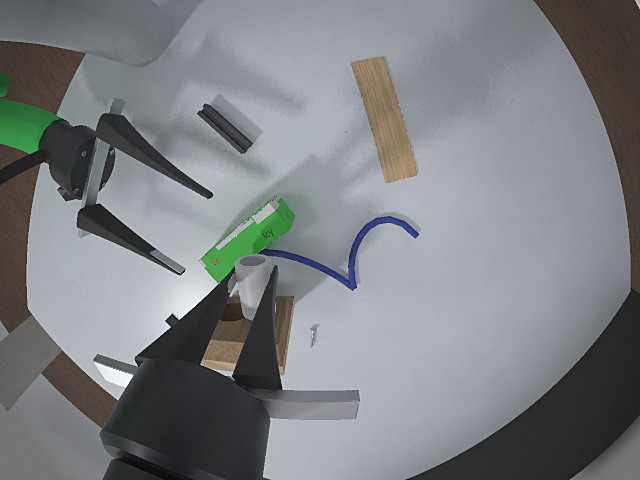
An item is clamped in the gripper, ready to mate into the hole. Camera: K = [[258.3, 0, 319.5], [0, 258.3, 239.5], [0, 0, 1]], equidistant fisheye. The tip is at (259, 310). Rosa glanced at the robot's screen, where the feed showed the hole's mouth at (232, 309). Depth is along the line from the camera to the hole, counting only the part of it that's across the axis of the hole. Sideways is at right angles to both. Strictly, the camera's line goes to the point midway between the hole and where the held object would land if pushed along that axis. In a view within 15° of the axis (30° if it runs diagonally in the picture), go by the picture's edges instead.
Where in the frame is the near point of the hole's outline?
(233, 319)

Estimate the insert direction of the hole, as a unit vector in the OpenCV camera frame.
[0.01, 0.95, 0.33]

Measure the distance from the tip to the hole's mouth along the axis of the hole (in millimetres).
4.0 mm

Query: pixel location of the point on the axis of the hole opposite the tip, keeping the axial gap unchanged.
(231, 306)

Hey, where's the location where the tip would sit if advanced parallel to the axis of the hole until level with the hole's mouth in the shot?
(259, 314)

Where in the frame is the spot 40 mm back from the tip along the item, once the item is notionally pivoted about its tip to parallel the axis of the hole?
(253, 267)

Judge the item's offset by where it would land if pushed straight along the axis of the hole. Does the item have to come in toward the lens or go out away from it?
out

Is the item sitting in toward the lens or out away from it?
in

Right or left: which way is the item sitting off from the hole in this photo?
right

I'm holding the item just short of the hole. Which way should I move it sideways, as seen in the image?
Left.

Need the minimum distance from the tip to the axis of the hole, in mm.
26.7 mm
